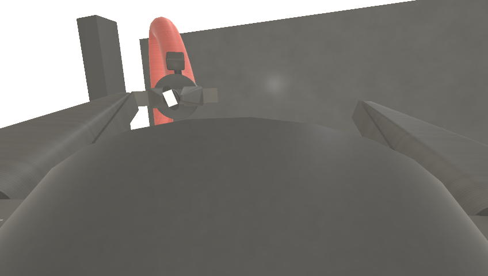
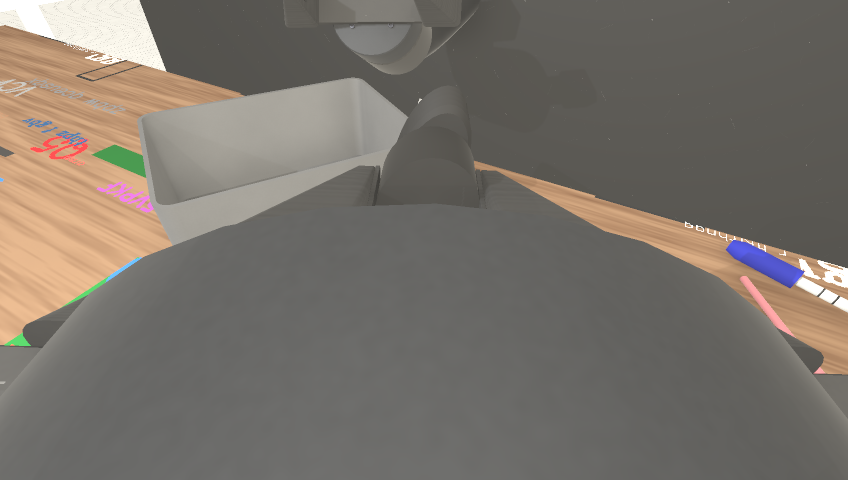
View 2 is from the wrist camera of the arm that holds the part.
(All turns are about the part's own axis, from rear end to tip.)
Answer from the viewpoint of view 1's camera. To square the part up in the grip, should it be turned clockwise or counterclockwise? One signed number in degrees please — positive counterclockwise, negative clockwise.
-18

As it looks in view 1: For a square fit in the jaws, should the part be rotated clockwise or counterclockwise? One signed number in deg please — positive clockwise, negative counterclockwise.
18

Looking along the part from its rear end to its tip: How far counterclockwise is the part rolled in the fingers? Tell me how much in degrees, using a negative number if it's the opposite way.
-18

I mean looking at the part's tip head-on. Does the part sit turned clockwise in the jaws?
no
